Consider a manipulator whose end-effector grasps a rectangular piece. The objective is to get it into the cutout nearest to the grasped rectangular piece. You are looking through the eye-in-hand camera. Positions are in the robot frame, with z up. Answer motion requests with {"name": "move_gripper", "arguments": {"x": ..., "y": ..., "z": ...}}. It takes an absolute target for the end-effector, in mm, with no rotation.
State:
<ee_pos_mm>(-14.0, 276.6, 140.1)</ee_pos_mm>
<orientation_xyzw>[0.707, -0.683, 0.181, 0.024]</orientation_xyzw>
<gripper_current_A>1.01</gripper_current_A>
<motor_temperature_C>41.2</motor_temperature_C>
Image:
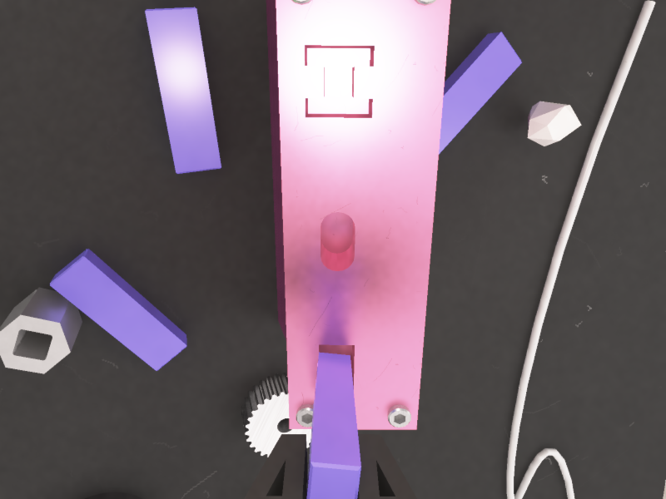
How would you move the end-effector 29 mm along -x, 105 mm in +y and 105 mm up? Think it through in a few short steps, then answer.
Now at (-14.0, 276.6, 140.1)
Move by (-29.0, 105.0, 105.0)
x: -14.0 - 29.0 = -43.0
y: 276.6 + 105.0 = 381.6
z: 140.1 + 105.0 = 245.1
So: {"name": "move_gripper", "arguments": {"x": -43.0, "y": 381.6, "z": 245.1}}
